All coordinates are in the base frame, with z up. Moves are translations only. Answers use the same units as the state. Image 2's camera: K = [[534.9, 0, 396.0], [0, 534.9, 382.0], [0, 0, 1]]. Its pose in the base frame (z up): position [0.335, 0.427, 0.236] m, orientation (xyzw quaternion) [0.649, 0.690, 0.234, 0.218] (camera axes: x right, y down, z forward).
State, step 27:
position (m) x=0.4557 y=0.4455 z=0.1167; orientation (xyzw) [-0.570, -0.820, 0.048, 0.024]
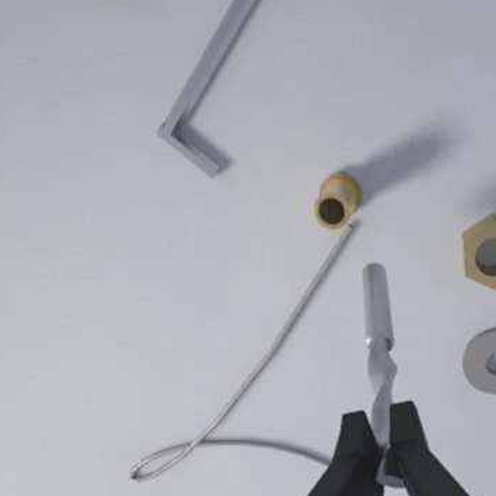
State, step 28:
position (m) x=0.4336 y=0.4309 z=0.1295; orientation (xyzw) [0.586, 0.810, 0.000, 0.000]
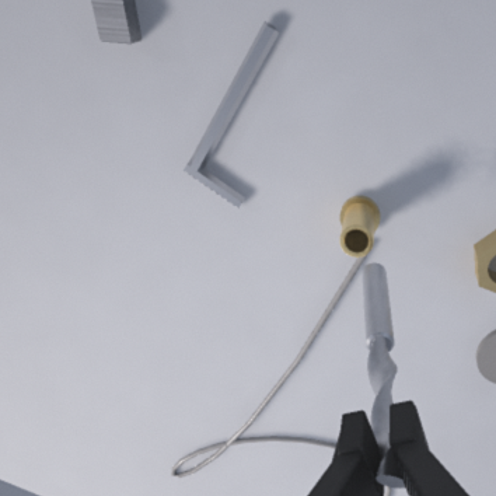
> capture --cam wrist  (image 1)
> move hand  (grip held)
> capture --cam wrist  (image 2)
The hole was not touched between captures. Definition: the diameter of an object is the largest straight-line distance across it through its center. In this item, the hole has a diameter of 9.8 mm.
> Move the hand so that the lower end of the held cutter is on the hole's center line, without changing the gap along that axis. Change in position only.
x=-0.0062 y=-0.0077 z=0.0000

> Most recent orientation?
[0.586, 0.810, 0.000, 0.000]

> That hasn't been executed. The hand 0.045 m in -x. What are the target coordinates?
x=0.3886 y=0.4309 z=0.1295

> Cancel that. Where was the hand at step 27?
x=0.4557 y=0.4455 z=0.1167
